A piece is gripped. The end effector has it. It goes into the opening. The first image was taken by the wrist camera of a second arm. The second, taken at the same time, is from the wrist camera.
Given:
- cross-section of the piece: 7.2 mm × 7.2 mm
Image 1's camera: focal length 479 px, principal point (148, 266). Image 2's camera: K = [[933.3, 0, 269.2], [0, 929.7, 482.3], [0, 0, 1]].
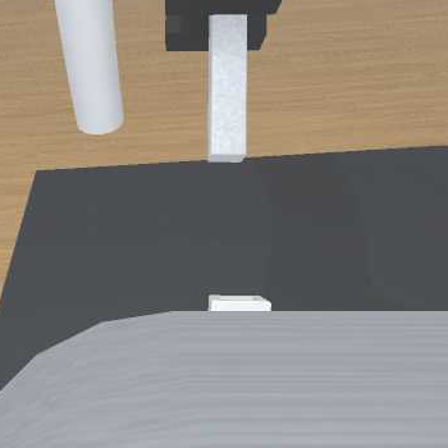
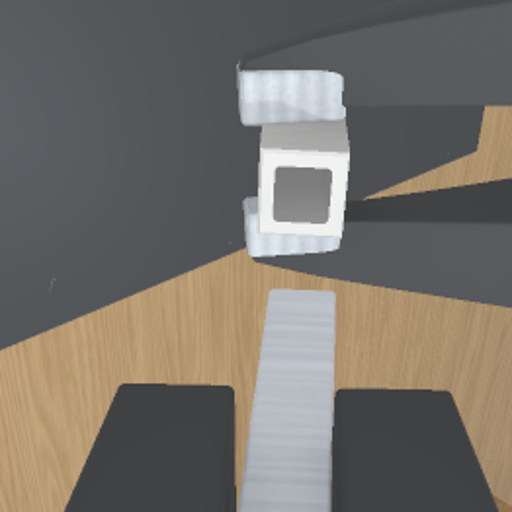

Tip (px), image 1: (226, 158)
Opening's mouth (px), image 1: (237, 298)
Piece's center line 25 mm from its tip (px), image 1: (227, 39)
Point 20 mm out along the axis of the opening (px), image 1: (239, 202)
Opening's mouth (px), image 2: (302, 195)
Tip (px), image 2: (301, 319)
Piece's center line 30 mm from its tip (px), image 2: (287, 488)
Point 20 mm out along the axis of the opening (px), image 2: (303, 260)
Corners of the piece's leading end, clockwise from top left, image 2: (269, 288), (336, 291), (332, 349), (268, 346)
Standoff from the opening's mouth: 29 mm
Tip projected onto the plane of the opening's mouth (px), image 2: (300, 215)
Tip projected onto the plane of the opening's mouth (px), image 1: (224, 297)
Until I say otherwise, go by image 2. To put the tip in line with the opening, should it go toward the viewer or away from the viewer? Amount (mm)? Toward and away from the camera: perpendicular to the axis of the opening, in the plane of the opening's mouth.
Toward, 3 mm
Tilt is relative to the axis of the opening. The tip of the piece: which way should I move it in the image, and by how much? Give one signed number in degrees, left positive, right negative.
3°
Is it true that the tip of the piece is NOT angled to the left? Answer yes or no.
yes
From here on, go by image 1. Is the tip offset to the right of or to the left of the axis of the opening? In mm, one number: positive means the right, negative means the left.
-3
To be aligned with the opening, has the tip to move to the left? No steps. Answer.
No
